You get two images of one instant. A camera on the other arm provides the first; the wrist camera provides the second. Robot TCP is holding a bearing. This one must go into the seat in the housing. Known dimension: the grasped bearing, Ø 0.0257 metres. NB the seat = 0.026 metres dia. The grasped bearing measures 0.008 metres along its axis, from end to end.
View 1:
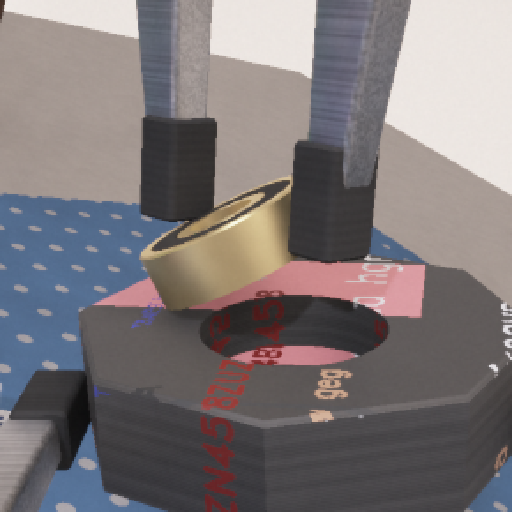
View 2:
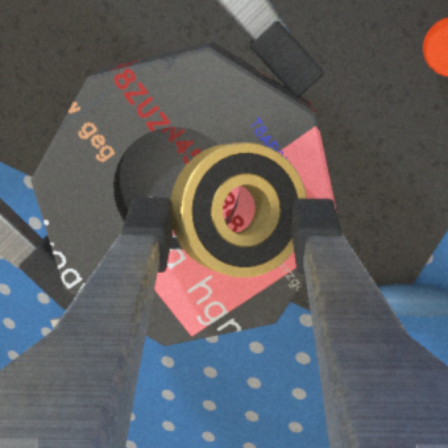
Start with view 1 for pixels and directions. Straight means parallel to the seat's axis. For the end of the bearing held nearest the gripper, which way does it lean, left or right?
left
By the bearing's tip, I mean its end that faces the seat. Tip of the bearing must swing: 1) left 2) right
1
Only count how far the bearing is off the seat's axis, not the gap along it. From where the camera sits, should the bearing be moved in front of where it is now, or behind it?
in front
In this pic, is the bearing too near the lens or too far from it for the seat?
Too far
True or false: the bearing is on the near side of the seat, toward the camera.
False
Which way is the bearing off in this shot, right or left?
It's off to the left.
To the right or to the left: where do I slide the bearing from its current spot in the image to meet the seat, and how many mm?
To the right, 6.5 mm
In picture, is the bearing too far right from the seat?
No
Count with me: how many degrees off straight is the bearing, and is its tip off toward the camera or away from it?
7 degrees, toward the camera.
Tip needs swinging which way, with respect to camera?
Away from the camera.
